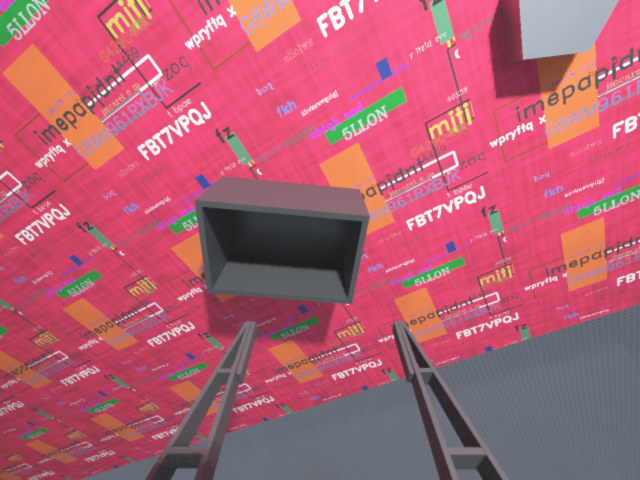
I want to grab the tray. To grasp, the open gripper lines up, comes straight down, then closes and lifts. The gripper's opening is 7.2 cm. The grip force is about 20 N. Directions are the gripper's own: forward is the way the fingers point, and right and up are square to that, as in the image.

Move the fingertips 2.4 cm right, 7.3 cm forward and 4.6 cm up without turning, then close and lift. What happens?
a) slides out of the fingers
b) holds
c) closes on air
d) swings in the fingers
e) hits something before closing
e

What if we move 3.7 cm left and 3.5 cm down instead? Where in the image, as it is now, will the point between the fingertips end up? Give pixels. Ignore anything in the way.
(262, 368)

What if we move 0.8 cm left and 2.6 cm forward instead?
(310, 293)

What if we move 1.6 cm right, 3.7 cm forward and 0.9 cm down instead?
(348, 292)

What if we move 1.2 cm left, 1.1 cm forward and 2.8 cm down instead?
(304, 344)

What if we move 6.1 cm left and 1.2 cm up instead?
(204, 310)

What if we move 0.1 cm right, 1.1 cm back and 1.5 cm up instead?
(327, 320)

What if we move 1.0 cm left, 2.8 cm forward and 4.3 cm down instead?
(310, 339)

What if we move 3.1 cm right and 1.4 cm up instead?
(386, 305)
